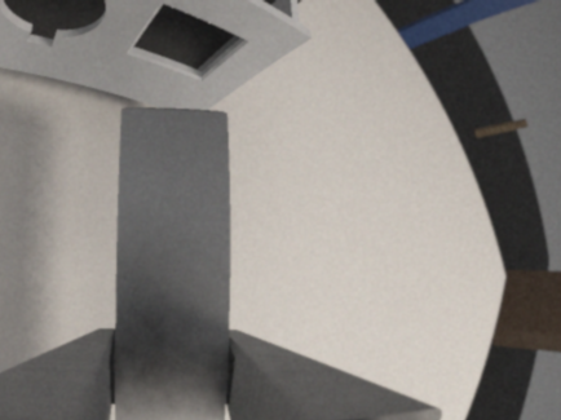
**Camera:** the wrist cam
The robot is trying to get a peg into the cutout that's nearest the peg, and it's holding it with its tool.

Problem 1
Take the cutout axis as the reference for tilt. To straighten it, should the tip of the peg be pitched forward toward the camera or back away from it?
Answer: The tip should be pitched back away from the camera.

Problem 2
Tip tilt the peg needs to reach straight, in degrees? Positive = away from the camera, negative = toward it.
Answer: +3°

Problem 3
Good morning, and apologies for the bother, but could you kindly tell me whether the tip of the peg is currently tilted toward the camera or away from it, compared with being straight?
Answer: Toward

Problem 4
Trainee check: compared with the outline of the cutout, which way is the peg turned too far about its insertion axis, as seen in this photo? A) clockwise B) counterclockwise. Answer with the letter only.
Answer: B

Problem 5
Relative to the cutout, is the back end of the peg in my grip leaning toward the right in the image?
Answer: Yes

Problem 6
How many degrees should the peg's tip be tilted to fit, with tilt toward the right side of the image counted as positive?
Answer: 7°
